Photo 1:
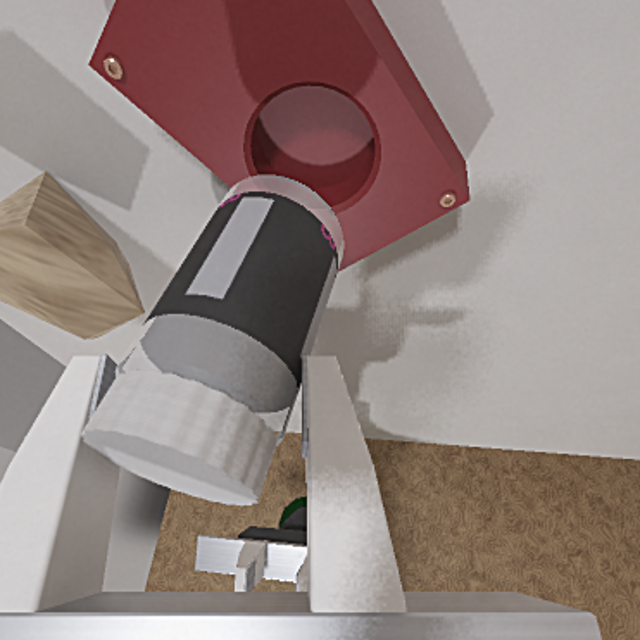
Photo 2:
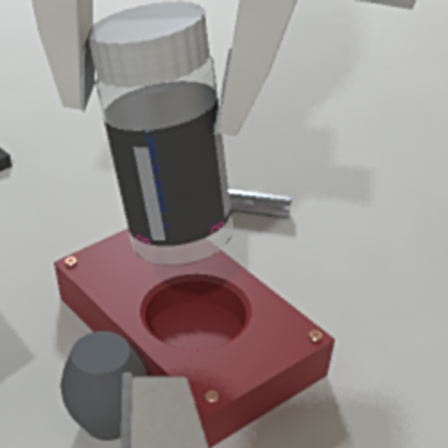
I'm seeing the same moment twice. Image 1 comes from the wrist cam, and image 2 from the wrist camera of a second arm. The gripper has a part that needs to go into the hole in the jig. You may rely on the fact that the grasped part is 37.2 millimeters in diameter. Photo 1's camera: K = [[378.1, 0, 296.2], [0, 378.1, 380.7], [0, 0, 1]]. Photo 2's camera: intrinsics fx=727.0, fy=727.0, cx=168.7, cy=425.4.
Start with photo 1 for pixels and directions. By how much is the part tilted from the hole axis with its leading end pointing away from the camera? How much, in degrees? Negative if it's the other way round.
+4
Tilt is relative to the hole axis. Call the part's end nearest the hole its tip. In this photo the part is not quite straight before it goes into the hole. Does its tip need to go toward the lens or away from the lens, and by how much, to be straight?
Toward the lens, 4°
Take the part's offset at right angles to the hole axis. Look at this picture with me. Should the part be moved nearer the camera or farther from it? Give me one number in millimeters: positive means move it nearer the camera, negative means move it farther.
+1.1 mm
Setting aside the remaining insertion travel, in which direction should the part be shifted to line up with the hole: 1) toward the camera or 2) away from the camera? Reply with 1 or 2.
1
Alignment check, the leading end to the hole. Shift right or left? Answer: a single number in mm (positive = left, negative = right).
-4.8
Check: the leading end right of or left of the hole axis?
left
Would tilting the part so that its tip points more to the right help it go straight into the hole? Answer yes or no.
no
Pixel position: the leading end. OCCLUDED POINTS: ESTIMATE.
(282, 234)
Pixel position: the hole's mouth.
(311, 160)
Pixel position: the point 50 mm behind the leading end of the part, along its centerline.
(218, 373)
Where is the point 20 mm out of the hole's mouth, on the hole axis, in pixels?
(304, 202)
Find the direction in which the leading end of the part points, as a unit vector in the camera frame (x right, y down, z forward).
[0.27, -0.82, 0.50]
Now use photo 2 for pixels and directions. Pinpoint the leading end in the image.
(183, 240)
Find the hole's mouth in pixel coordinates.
(195, 310)
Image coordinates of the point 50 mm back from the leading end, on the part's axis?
(159, 102)
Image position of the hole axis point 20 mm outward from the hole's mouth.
(196, 270)
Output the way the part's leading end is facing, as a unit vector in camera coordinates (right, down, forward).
[0.16, 0.70, 0.69]
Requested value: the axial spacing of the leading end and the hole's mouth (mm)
33.7 mm
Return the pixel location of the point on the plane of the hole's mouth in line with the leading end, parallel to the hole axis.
(183, 309)
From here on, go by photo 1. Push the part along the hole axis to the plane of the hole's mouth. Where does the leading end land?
(296, 160)
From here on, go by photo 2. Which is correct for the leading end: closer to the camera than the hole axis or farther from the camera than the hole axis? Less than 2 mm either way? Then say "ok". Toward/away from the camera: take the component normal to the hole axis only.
ok
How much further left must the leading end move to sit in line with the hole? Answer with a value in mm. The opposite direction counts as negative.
-4.9
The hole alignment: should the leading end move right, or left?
right
